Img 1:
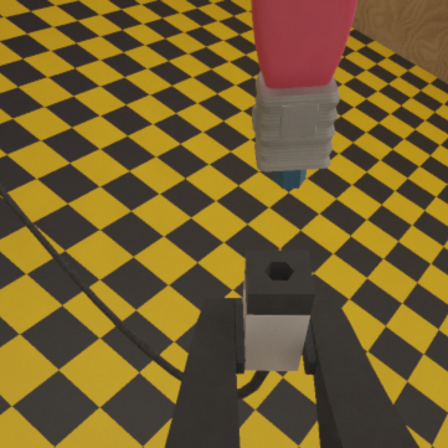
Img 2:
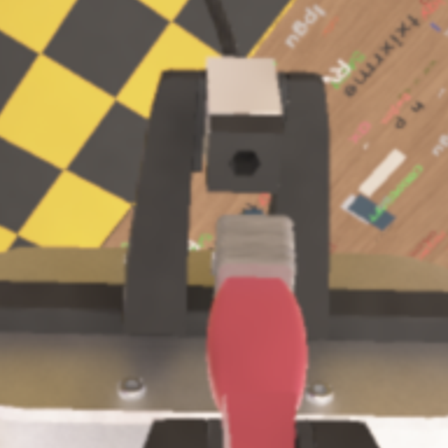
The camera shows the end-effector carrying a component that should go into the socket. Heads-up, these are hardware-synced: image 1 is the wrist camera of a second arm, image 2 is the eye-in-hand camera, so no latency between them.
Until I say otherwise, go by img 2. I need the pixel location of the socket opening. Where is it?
(244, 163)
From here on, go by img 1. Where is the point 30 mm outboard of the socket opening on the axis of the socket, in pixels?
(301, 111)
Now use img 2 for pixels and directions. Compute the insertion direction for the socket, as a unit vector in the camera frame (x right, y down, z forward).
[0.01, -0.74, 0.67]
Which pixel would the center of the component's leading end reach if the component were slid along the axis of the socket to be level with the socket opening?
(245, 153)
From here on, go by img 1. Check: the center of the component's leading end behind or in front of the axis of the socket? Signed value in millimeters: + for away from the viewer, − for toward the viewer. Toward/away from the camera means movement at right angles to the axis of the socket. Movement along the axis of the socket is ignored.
1.8
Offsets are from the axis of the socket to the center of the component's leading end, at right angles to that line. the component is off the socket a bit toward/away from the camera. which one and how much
away, 1.8 mm
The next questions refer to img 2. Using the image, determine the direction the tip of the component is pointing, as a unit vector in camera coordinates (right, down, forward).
[0.05, -0.73, 0.68]
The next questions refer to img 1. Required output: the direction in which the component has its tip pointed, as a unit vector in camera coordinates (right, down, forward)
[0.07, 0.64, 0.76]
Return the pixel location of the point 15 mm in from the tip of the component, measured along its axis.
(297, 83)
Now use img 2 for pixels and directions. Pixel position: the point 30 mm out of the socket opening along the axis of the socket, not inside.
(256, 286)
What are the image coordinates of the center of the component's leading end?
(252, 221)
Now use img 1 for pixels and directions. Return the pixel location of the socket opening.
(279, 271)
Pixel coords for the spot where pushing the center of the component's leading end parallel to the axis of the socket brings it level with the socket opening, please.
(278, 263)
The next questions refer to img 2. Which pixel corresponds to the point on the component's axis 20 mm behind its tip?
(255, 310)
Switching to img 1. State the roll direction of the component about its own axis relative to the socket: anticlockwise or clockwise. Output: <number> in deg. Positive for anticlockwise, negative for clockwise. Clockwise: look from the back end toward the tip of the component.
1
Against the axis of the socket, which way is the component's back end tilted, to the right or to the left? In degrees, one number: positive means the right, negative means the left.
-3
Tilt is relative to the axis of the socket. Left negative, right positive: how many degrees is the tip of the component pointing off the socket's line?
3°
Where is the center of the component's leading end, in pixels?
(289, 180)
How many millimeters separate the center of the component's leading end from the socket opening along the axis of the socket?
17.7 mm
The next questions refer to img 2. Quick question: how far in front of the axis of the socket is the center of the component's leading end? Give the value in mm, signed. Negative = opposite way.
1.8
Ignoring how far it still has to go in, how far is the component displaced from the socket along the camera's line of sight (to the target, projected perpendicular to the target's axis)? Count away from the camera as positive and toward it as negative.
-1.8 mm
